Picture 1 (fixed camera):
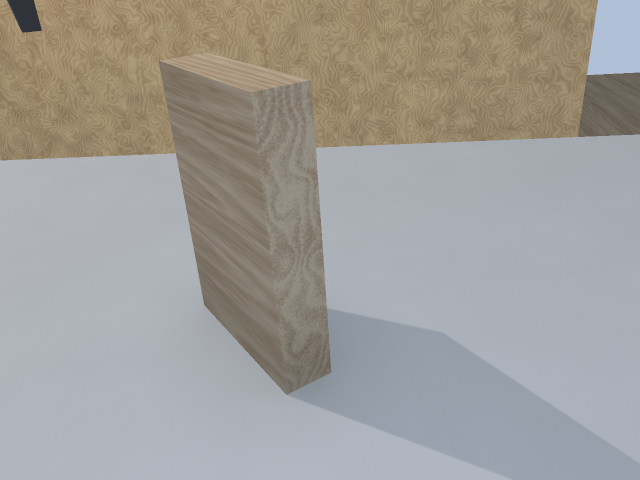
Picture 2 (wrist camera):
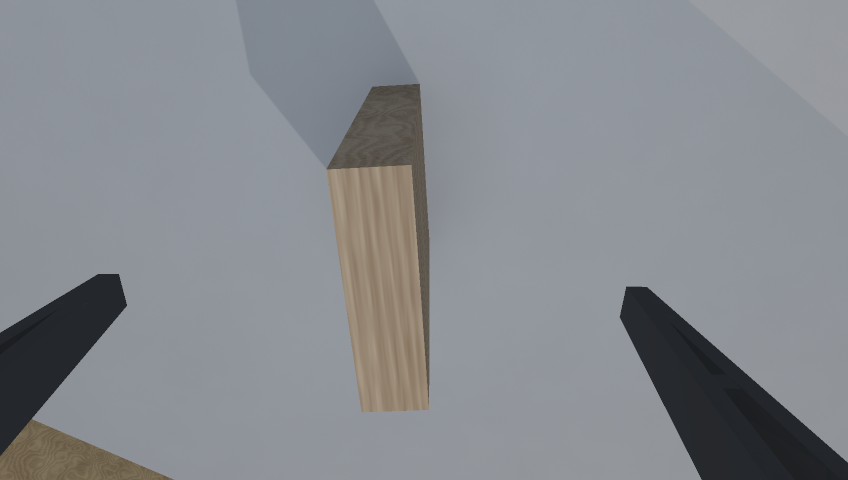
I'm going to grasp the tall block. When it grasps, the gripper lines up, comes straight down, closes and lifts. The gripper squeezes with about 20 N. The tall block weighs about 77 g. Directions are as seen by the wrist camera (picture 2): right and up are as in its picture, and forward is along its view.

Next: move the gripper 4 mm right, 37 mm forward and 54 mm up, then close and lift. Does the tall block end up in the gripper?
No
